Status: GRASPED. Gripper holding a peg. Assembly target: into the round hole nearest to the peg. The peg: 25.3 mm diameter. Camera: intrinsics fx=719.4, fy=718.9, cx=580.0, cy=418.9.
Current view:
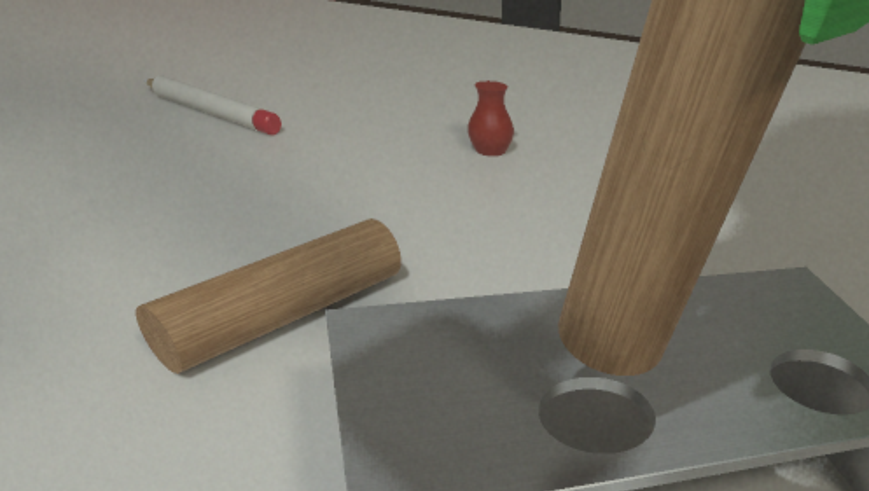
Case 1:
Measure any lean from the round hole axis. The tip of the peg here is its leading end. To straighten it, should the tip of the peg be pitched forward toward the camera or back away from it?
The tip should be pitched forward toward the camera.

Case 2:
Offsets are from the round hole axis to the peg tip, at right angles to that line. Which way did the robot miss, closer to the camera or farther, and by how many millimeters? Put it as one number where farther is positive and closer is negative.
-1 mm

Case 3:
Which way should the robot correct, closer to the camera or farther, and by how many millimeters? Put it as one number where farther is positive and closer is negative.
+1 mm

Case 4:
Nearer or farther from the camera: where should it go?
farther

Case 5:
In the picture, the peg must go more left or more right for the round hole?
More left

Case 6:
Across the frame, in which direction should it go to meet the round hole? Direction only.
left

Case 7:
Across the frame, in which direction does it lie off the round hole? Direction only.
right

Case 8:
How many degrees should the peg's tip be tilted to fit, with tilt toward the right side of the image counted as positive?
9.3°

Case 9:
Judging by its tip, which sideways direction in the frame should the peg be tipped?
Right

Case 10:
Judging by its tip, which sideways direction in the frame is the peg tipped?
Left
